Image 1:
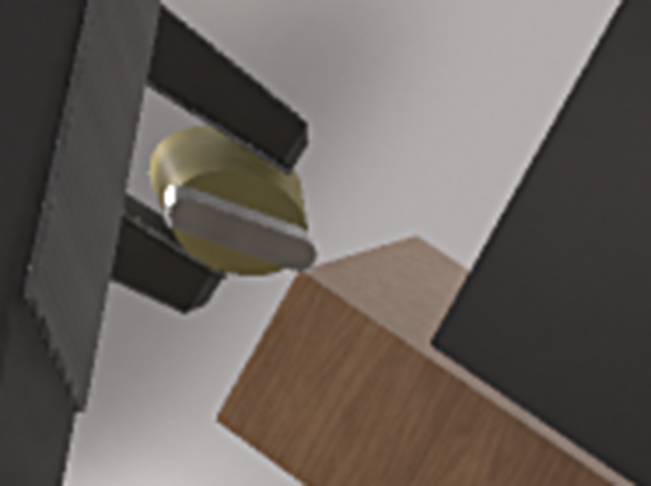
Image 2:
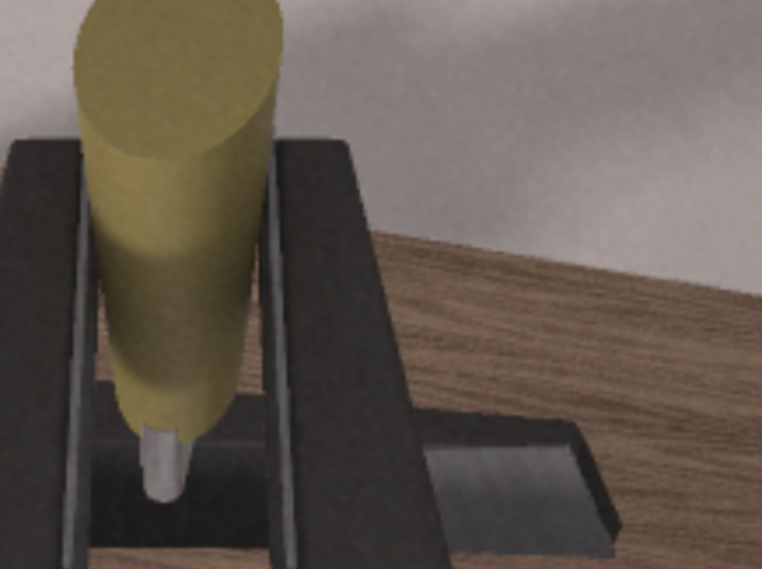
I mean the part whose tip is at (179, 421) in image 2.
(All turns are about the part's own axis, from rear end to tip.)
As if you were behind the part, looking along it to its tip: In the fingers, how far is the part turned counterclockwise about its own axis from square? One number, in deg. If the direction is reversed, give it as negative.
-12

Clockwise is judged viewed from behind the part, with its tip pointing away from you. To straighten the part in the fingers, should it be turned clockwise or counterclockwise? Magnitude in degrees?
12° counterclockwise

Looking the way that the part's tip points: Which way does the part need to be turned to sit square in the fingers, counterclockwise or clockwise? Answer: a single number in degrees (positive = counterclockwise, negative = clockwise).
+12

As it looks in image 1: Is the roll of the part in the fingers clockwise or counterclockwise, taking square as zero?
counterclockwise
